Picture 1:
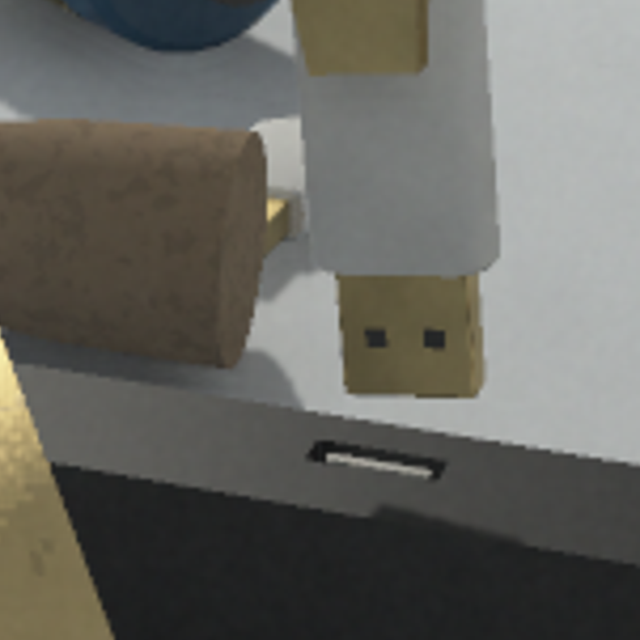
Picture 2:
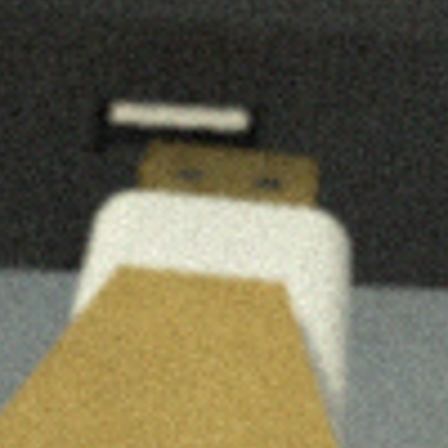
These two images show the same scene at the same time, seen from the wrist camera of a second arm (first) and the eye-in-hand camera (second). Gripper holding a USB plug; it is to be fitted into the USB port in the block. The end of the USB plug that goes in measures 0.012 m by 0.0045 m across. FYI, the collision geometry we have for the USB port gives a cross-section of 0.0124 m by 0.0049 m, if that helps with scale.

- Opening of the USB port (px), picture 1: (376, 460)
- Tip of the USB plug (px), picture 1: (415, 389)
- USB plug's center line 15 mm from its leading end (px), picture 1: (403, 230)
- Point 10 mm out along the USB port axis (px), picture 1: (382, 359)
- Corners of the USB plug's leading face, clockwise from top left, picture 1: (356, 377), (486, 382), (475, 400), (344, 395)
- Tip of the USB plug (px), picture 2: (231, 178)
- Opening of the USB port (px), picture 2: (179, 131)
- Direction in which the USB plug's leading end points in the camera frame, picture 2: [-0.01, -0.42, 0.91]
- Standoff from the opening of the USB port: 8 mm
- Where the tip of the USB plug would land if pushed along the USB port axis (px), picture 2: (223, 136)
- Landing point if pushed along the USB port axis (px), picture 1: (410, 466)
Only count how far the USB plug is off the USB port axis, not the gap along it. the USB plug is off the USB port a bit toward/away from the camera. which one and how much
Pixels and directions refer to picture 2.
away, 1 mm
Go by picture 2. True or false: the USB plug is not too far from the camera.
False
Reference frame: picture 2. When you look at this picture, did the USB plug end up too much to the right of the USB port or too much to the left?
right
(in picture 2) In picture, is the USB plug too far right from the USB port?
Yes
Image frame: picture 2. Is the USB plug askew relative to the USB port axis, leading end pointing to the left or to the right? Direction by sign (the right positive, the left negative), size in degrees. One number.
7
